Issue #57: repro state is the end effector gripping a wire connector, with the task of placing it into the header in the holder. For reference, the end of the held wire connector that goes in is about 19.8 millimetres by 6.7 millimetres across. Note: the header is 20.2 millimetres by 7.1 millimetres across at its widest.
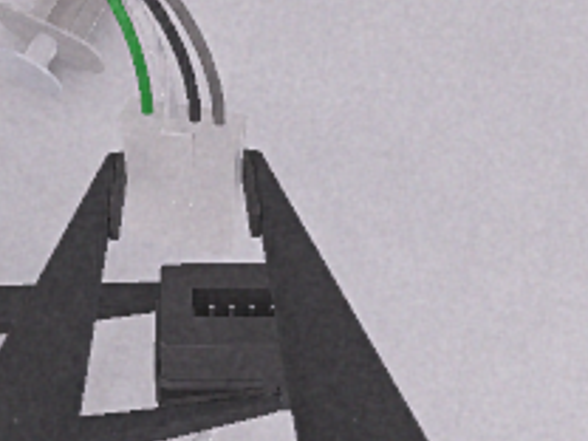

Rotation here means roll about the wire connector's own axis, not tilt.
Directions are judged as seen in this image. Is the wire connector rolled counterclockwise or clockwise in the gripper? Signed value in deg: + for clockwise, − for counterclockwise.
+16
